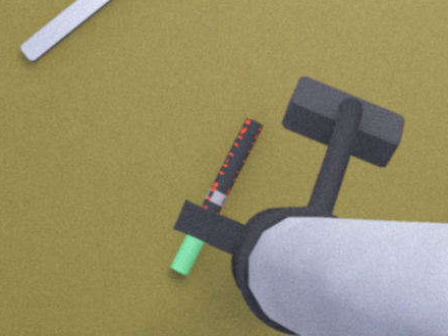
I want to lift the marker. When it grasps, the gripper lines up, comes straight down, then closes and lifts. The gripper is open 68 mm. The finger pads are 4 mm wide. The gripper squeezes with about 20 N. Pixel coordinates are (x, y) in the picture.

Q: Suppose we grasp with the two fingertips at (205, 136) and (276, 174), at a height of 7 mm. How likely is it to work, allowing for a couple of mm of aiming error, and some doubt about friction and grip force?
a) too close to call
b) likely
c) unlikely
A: b
